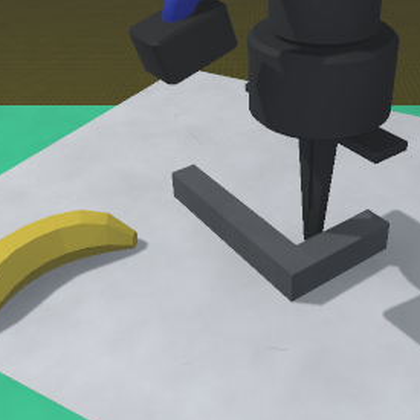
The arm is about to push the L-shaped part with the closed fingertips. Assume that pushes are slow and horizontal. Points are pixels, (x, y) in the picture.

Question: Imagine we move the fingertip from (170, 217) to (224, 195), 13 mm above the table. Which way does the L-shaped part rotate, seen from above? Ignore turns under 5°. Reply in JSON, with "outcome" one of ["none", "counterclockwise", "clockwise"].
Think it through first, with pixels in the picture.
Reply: In the picture, it goes mostly right.
The center of mass is at (268, 231).
The push's line passes above the center of mass.
Pushing right, above the center of mass, turns it clockwise.
Answer: {"outcome": "clockwise"}
